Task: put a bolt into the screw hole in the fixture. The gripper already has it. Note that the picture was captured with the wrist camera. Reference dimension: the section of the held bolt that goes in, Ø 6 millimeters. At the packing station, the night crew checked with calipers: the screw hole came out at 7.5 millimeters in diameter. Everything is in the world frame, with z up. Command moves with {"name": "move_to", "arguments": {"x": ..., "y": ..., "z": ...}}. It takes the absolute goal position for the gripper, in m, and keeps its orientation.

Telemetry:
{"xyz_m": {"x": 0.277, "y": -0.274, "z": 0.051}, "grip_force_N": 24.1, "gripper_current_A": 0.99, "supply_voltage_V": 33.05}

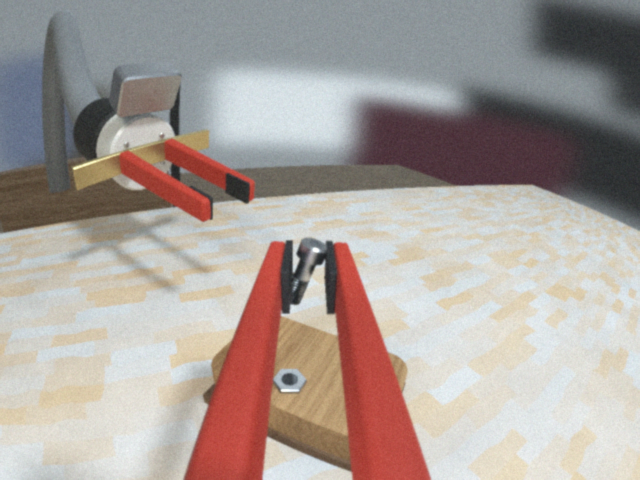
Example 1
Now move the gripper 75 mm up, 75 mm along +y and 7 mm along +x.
{"name": "move_to", "arguments": {"x": 0.284, "y": -0.199, "z": 0.126}}

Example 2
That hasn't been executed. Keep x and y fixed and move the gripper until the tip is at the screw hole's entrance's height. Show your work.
Now at {"x": 0.277, "y": -0.274, "z": 0.051}
Move by {"x": 0.000, "y": 0.000, "z": -0.045}
x: 0.277 + 0.000 = 0.277
y: -0.274 + 0.000 = -0.274
z: 0.051 - 0.045 = 0.006
Answer: {"name": "move_to", "arguments": {"x": 0.277, "y": -0.274, "z": 0.006}}
